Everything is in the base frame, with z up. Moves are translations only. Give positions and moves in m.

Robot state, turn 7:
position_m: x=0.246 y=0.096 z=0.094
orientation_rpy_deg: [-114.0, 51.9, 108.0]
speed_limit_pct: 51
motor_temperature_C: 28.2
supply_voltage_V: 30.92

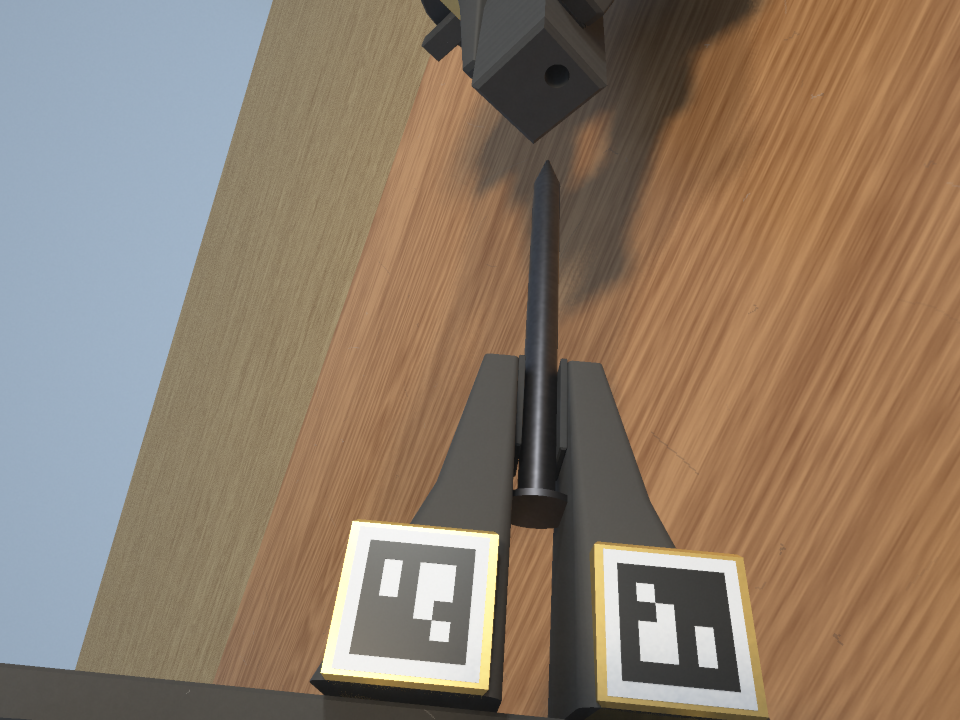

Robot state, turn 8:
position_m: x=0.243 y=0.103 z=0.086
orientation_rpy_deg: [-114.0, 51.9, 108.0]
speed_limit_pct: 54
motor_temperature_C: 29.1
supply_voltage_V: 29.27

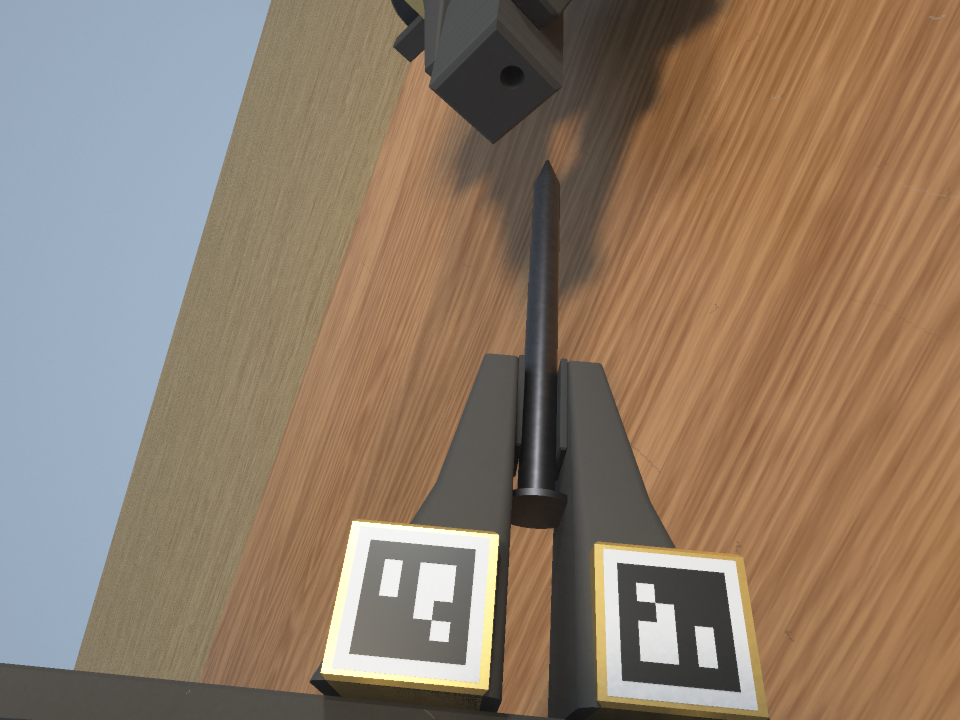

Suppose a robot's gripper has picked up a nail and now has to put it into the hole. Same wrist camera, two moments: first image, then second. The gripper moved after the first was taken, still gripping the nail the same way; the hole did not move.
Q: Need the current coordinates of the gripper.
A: x=0.243 y=0.103 z=0.086
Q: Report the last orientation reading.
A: [-114.0, 51.9, 108.0]
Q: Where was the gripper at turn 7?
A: x=0.246 y=0.096 z=0.094
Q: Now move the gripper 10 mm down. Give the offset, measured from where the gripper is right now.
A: x=0.000 y=0.000 z=-0.010
